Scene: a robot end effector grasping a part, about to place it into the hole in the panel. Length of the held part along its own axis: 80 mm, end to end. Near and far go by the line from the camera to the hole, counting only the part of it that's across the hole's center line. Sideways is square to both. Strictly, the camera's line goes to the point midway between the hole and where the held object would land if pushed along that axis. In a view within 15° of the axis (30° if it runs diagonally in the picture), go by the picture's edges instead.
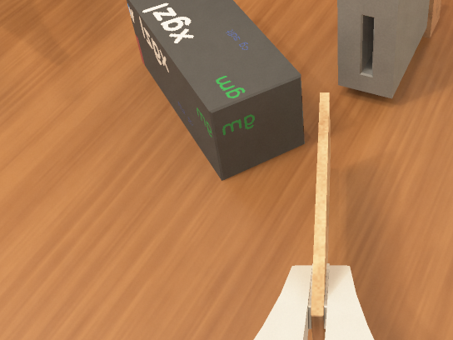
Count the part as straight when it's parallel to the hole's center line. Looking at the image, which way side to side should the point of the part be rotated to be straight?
Right
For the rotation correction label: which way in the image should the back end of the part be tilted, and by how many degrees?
Left, 19°
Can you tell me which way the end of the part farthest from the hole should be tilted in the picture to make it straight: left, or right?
Left
